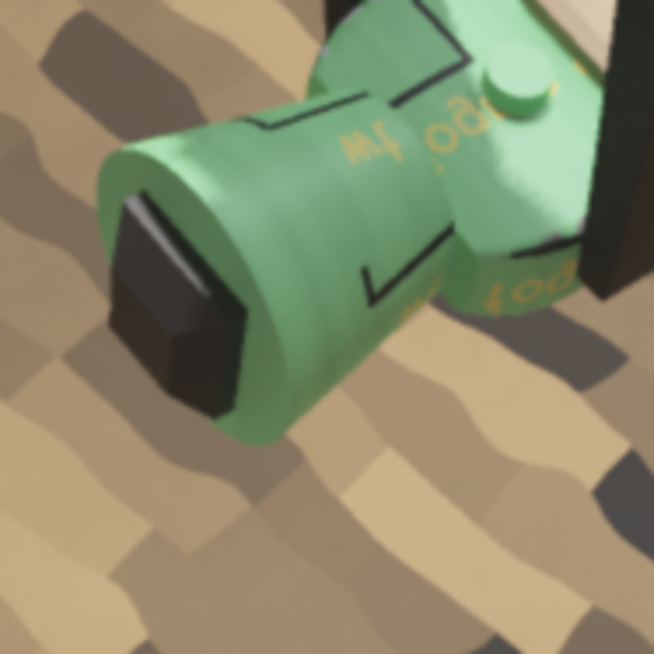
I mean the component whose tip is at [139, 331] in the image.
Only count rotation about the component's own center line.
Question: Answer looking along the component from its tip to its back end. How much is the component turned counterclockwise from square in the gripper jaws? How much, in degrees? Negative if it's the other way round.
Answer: -7
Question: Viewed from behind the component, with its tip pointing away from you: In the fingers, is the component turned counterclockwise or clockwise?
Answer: Counterclockwise
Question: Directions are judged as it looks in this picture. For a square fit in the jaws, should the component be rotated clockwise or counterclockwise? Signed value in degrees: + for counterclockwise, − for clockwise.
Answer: 7
